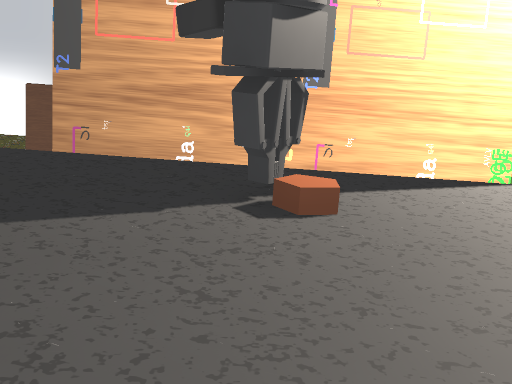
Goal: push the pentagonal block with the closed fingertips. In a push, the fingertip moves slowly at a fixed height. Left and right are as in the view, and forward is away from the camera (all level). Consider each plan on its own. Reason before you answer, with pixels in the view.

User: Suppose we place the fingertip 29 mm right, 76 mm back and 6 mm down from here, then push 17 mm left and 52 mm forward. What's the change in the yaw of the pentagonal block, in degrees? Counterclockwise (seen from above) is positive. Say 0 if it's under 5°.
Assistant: Center of mass: [308, 194]
Path: [311, 216] to [282, 196]
Looking along the push, its line passes 18 mm left of the center of mass.
Pushing on the left turns it clockwise.
Answer: -57

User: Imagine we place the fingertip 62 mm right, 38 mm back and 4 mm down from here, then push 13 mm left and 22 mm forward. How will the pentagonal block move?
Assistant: Center of mass: [308, 194]
Path: [355, 203] to [333, 195]
Looking along the push, its line passes 19 mm right of the center of mass.
Pushing on the right turns it counterclockwise.
Answer: It slides, and turns counterclockwise by about 30° (seen from above).
